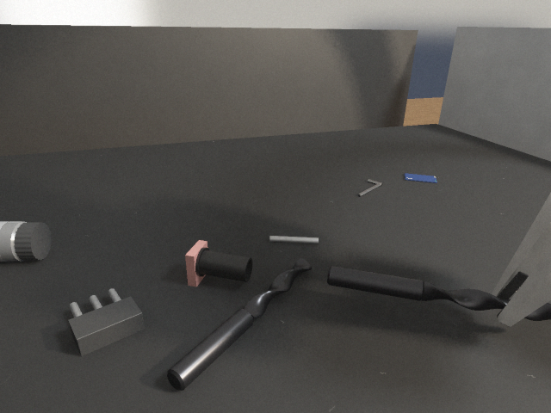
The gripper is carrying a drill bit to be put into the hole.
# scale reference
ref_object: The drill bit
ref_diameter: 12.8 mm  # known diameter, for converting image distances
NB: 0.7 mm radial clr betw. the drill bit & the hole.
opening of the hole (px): (248, 269)
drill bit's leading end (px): (328, 275)
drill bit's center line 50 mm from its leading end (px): (406, 288)
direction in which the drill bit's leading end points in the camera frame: [-0.96, -0.13, 0.23]
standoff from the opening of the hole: 56.2 mm
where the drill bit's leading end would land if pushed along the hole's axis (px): (248, 261)
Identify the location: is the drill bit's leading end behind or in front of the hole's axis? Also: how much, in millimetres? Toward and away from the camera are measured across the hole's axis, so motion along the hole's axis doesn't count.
Can't tell exactly from this view: somewhere between 10.0 mm in front and 1.0 mm behind. A closer look or another angle would help.
